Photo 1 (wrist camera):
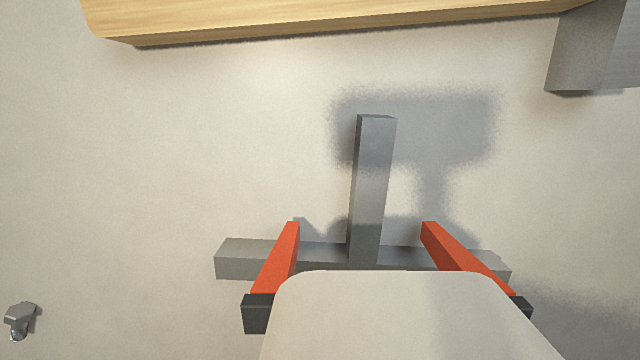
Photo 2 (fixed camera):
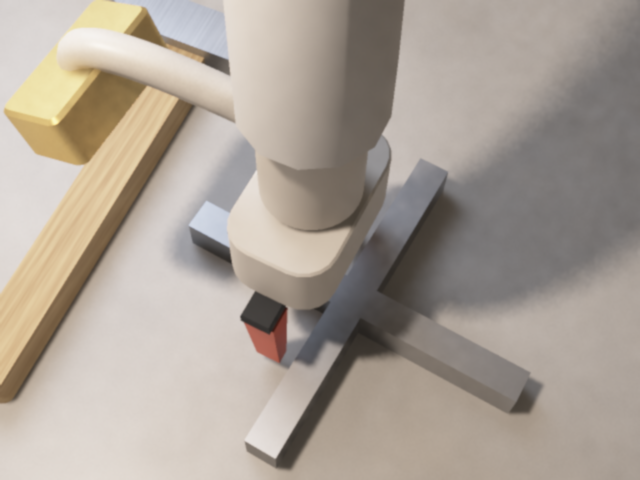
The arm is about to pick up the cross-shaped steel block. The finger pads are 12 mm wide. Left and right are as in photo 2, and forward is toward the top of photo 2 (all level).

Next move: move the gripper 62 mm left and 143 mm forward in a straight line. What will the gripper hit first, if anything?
The cross-shaped steel block
